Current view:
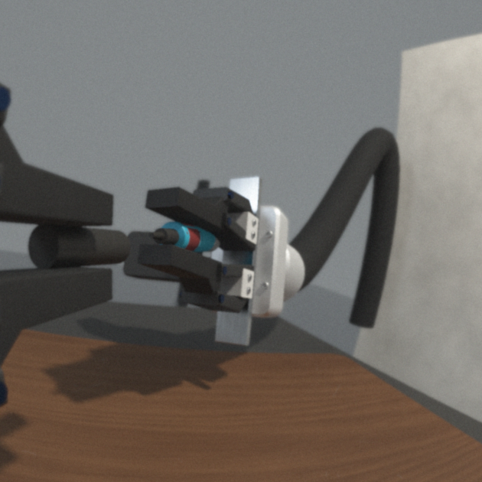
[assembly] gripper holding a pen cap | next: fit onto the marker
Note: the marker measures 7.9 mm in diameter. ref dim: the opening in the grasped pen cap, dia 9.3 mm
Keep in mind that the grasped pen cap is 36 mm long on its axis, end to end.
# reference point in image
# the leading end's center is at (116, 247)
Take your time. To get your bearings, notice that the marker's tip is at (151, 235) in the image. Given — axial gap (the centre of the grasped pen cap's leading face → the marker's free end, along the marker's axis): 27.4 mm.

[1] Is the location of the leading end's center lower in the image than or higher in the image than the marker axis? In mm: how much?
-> lower, 5.1 mm
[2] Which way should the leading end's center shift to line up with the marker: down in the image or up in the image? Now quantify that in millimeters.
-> up, 5.1 mm
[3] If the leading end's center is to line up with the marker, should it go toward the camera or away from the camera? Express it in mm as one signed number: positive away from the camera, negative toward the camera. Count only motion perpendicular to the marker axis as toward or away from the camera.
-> 0.5
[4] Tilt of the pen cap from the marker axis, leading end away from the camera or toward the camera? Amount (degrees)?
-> 0.0 degrees
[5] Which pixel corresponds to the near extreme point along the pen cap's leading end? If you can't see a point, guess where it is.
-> (130, 248)
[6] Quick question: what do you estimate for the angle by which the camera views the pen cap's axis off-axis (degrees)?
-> 32.9 degrees
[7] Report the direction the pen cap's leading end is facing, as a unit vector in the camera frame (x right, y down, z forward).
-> [0.26, 0.00, 0.97]
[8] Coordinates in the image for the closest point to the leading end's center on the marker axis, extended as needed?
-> (116, 232)
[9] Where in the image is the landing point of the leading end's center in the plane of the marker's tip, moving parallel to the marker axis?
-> (151, 247)
